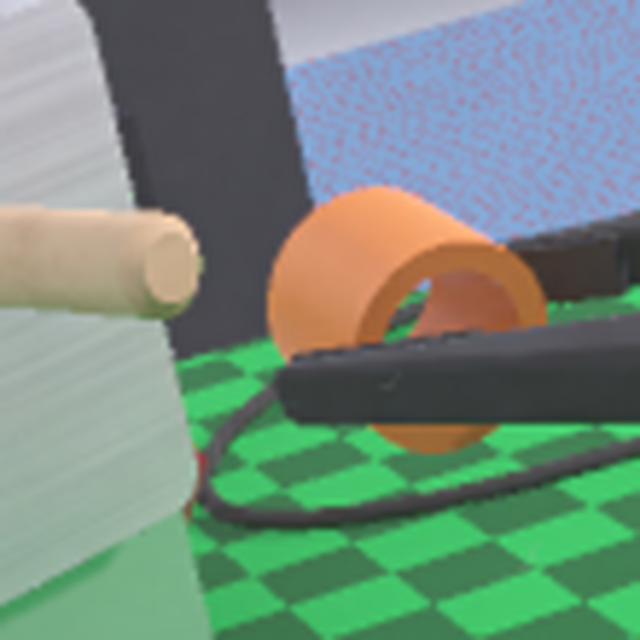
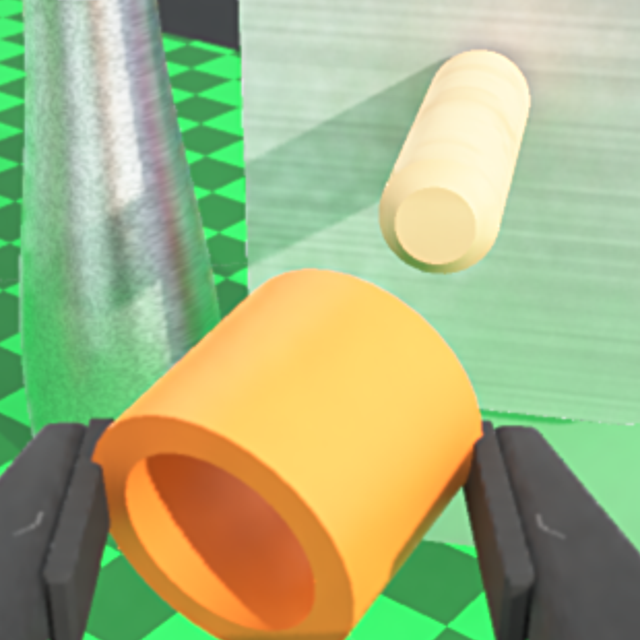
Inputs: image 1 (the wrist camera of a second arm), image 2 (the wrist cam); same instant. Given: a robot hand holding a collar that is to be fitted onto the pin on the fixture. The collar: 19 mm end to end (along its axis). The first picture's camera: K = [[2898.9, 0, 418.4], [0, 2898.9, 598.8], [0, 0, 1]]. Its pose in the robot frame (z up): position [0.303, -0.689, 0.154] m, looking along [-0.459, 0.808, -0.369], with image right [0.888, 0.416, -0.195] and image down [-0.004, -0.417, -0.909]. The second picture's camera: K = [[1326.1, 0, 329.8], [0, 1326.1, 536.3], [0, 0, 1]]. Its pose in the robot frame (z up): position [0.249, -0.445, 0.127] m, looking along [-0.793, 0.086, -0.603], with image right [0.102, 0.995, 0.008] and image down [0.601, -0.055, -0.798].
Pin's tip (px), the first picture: (172, 267)
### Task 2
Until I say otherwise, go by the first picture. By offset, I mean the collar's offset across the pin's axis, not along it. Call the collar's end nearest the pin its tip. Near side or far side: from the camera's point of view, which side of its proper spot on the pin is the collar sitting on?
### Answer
Near side
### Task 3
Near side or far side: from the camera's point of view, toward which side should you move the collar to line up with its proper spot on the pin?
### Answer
Far side
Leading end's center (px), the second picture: (356, 392)
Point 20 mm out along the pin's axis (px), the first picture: (295, 276)
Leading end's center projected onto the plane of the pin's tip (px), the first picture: (161, 276)
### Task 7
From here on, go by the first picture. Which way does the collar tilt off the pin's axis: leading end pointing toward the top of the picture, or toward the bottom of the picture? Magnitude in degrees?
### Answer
Up, 15.5°
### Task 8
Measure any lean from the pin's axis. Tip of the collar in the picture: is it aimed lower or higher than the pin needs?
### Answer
higher
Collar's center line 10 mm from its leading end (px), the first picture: (407, 319)
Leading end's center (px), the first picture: (362, 290)
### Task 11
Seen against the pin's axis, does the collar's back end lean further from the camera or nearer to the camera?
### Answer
Nearer
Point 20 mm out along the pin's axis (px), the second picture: (402, 321)
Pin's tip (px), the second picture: (435, 226)
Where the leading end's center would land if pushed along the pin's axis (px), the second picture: (417, 228)
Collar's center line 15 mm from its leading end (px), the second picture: (250, 509)
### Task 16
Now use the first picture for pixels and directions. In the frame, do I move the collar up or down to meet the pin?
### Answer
up
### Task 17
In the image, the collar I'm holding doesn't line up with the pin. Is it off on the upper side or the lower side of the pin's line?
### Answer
lower
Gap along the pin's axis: 31.7 mm
